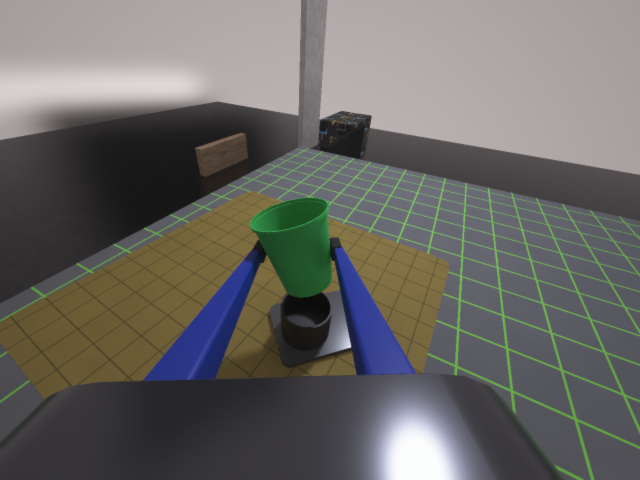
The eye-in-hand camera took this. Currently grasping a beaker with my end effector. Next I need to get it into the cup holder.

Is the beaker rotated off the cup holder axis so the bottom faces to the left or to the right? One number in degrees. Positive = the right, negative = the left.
16
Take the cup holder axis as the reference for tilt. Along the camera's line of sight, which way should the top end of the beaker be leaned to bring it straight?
Toward the camera
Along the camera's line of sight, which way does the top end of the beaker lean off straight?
Away from the camera
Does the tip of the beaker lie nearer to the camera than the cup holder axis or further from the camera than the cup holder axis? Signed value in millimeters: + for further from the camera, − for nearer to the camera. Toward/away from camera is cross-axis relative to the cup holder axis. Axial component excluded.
1
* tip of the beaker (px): (308, 280)
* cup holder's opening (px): (306, 305)
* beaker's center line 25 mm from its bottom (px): (300, 251)
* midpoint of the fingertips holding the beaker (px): (298, 245)
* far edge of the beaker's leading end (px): (310, 266)
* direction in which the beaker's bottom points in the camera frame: [0.22, 0.87, 0.44]
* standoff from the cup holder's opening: 27 mm
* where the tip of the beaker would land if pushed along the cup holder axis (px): (306, 304)
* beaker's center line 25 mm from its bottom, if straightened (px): (310, 254)
